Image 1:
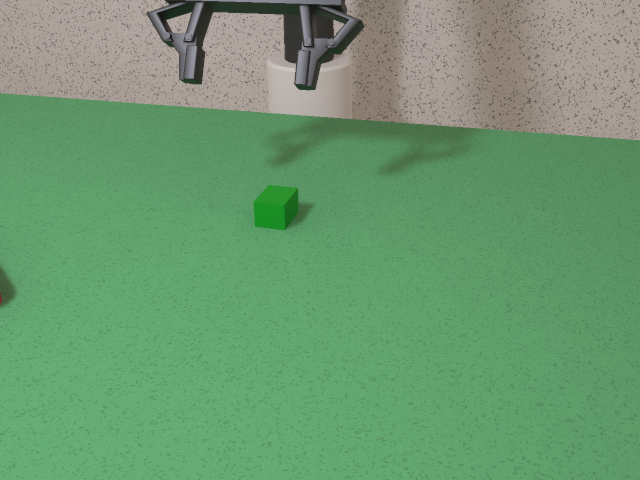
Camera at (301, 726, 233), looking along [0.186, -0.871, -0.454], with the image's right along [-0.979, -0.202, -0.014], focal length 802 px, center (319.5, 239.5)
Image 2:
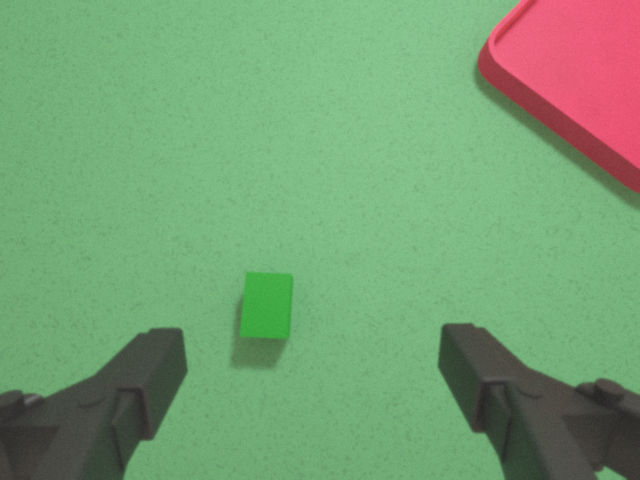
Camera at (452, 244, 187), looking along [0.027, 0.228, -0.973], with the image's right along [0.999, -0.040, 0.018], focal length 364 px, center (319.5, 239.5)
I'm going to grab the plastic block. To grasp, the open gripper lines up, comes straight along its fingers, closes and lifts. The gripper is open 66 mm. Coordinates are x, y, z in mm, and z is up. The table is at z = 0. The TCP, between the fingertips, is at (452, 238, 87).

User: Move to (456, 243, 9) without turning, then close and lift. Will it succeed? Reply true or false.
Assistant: false

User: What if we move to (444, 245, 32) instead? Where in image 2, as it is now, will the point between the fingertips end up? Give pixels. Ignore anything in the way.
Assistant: (292, 323)

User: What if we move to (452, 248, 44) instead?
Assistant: (312, 315)

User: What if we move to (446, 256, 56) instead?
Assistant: (294, 291)

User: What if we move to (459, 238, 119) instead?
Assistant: (355, 357)

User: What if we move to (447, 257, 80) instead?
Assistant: (294, 280)

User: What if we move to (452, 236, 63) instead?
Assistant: (313, 350)

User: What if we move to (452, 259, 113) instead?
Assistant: (309, 250)
